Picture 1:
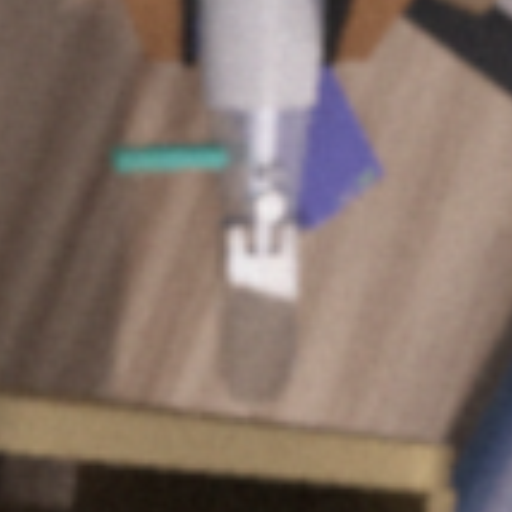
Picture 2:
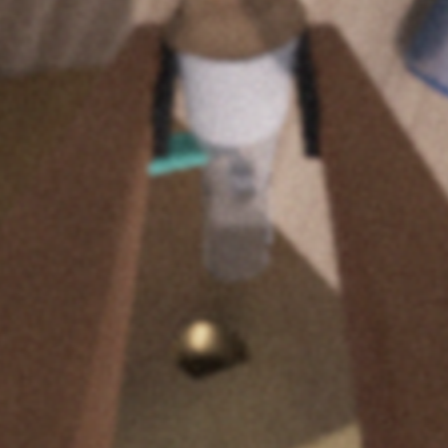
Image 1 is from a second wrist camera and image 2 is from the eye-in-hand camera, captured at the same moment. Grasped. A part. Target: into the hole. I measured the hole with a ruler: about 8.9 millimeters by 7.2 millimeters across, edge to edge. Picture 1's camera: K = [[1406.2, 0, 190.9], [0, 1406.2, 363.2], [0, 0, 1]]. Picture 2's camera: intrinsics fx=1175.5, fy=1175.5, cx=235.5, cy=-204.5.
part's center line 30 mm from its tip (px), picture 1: (259, 103)
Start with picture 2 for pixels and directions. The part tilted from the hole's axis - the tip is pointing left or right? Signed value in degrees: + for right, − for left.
+4.8
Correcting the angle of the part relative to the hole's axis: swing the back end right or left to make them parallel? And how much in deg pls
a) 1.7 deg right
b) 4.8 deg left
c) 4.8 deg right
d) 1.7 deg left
c
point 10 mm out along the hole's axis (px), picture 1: (243, 311)
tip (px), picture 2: (236, 268)
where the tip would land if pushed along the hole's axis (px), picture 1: (252, 418)
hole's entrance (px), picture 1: (230, 417)
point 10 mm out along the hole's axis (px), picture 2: (221, 280)
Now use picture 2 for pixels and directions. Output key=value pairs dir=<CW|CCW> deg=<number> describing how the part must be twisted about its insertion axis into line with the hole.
dir=CCW deg=16.4
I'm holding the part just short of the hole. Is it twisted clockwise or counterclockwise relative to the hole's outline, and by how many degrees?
Clockwise, 16.4 degrees.
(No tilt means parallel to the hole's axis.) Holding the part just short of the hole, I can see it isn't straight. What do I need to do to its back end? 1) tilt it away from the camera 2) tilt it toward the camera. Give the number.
1
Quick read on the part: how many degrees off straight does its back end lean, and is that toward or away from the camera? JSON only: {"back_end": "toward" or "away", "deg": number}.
{"back_end": "toward", "deg": 20.5}
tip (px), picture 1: (254, 398)
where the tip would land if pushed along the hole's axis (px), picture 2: (234, 282)
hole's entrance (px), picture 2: (211, 354)
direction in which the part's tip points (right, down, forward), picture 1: [0.00, 0.95, 0.32]
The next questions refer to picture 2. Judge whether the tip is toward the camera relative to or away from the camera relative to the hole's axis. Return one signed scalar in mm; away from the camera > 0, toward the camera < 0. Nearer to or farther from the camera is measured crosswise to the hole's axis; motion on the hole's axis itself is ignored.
+12
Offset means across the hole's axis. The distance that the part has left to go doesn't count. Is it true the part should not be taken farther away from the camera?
Yes
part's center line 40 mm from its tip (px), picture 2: (236, 47)
